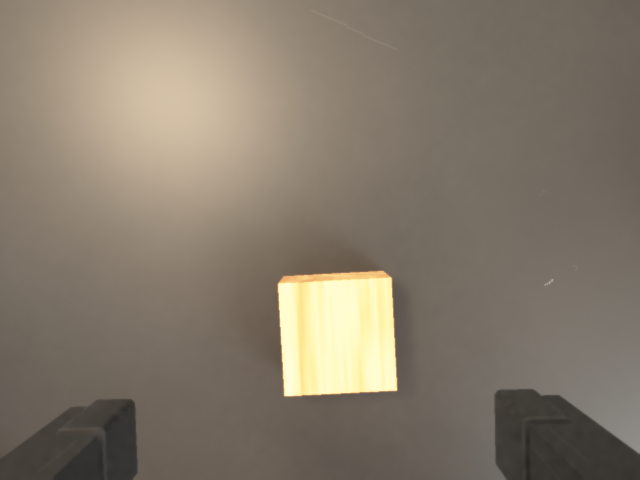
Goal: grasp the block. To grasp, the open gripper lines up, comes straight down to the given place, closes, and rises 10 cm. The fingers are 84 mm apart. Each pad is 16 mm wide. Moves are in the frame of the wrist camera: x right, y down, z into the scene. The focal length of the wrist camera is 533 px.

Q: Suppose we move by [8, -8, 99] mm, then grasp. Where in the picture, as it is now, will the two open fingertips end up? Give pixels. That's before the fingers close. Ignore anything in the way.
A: [236, 330] and [436, 325]

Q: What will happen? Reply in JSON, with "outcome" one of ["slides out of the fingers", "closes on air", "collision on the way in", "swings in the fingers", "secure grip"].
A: {"outcome": "closes on air"}

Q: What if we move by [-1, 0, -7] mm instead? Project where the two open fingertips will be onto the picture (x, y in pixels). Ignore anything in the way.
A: [120, 449] and [500, 440]

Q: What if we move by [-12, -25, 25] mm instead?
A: [126, 317] and [424, 309]
